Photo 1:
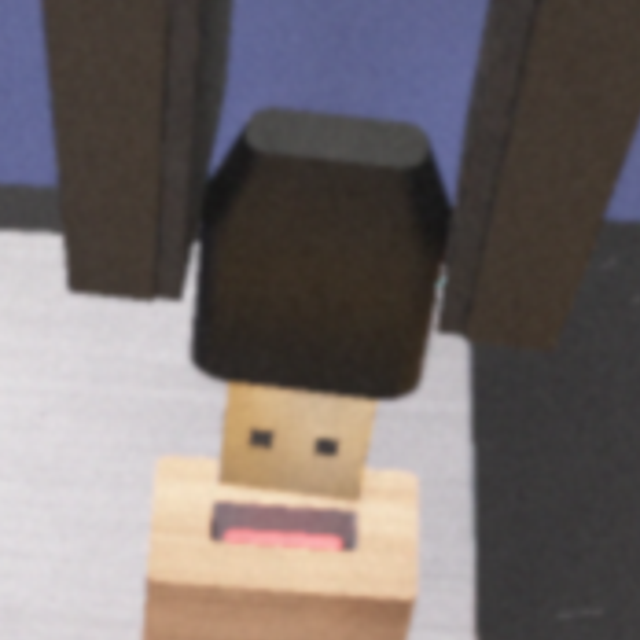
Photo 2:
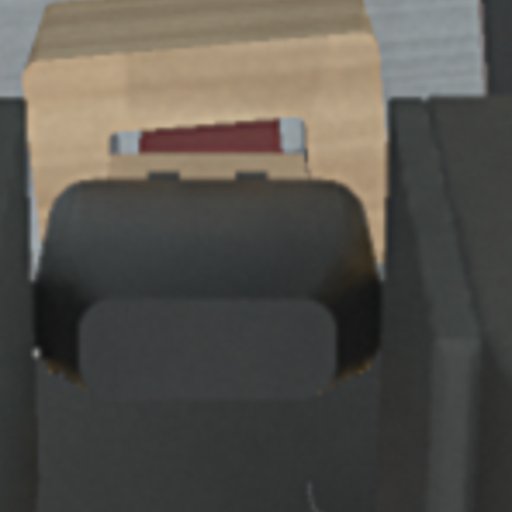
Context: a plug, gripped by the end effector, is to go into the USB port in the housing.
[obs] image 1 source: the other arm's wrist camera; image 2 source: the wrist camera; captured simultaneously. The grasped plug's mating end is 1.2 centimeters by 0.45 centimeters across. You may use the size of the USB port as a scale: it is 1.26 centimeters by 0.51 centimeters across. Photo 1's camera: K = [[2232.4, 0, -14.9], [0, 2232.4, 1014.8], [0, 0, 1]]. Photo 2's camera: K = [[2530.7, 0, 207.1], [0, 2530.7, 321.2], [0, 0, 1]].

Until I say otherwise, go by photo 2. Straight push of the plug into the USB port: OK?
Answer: Not yet. Turn the plug 5° counterclockwise, as seen from its back end. Then guide it straight in.
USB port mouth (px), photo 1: [284, 525]
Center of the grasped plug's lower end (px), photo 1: [289, 476]
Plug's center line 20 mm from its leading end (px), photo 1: [317, 277]
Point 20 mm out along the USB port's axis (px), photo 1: [310, 336]
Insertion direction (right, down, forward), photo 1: [0.01, 0.55, 0.83]
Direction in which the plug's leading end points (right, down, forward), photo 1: [0.01, 0.56, 0.83]
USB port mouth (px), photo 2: [209, 163]
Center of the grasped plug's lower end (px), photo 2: [207, 187]
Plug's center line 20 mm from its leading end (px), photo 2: [207, 280]
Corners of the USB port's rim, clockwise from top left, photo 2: [107, 133], [304, 115], [310, 193], [115, 210]
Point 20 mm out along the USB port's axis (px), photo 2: [209, 249]
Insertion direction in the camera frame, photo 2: [0.00, -0.30, 0.95]
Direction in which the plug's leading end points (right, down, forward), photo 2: [0.00, -0.30, 0.95]
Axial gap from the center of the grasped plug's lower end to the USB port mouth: 6 mm
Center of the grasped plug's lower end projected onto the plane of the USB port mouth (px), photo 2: [207, 165]
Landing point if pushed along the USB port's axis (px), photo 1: [282, 526]
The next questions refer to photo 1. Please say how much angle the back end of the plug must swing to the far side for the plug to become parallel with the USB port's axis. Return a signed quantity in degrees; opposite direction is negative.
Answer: 0
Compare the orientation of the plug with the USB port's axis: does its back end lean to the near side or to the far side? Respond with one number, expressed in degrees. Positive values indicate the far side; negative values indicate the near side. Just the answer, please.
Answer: 0
